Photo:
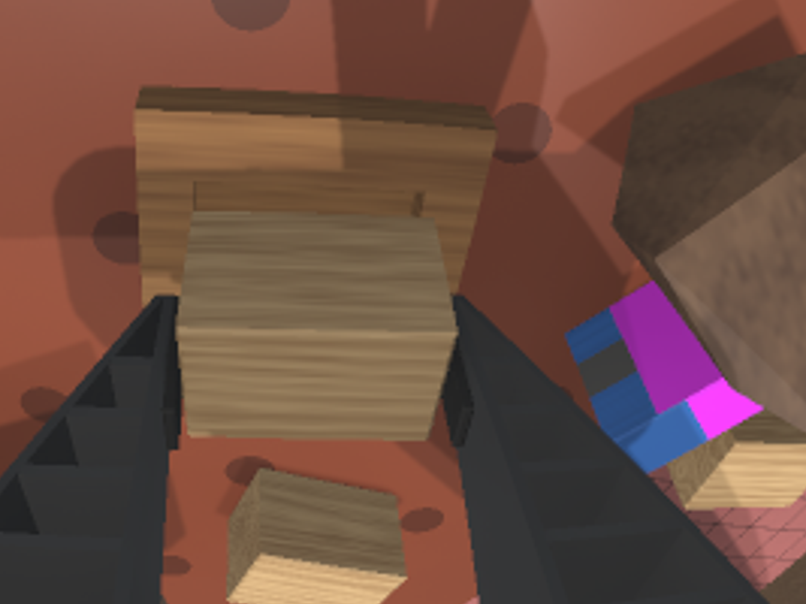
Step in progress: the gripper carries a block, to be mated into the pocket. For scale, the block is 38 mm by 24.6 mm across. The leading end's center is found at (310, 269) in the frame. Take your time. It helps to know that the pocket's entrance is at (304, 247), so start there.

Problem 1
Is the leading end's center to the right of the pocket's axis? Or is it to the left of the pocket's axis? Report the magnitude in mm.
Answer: 0.6 mm right
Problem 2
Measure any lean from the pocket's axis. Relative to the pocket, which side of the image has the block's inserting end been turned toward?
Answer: Right
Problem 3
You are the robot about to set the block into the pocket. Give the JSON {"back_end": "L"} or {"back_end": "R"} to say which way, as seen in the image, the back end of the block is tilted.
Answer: {"back_end": "L"}
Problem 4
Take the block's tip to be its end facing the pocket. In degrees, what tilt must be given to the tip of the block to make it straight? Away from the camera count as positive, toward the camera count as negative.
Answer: +4°
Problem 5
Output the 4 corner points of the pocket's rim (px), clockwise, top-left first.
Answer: (194, 180), (425, 192), (401, 306), (194, 298)
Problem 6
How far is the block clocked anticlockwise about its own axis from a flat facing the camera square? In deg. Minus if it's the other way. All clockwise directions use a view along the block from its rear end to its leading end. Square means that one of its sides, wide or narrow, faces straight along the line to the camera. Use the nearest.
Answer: -4
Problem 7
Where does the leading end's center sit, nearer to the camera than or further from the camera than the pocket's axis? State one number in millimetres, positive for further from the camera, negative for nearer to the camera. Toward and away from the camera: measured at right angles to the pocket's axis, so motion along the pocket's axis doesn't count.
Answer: -1.1
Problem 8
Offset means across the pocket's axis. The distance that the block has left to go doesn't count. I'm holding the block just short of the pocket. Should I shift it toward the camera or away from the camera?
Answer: I should shift it away from the camera.
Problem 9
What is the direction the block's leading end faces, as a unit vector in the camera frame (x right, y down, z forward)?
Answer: [0.03, -0.70, 0.71]
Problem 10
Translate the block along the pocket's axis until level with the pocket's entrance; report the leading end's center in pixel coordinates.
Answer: (307, 241)
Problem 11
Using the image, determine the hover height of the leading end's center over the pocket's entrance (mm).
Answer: 7.7
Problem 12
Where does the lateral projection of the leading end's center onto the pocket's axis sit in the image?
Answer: (307, 274)
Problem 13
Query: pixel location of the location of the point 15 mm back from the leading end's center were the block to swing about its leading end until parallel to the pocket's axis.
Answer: (315, 330)
